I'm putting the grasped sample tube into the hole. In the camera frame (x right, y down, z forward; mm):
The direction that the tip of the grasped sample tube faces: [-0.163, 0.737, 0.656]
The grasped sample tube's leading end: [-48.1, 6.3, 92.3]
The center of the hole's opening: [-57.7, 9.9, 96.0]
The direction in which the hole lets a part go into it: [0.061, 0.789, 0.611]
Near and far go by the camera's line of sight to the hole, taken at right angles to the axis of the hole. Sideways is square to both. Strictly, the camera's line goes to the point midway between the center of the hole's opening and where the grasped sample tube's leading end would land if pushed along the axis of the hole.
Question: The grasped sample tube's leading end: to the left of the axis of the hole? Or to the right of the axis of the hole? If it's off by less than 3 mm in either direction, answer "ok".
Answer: right

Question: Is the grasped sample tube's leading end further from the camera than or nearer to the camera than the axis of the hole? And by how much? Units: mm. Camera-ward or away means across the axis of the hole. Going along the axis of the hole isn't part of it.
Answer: nearer, 6.8 mm

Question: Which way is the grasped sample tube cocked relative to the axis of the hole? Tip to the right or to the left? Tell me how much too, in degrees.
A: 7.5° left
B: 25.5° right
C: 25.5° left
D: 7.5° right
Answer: A

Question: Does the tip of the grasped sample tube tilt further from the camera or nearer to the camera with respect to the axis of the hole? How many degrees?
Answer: further, 11.2°
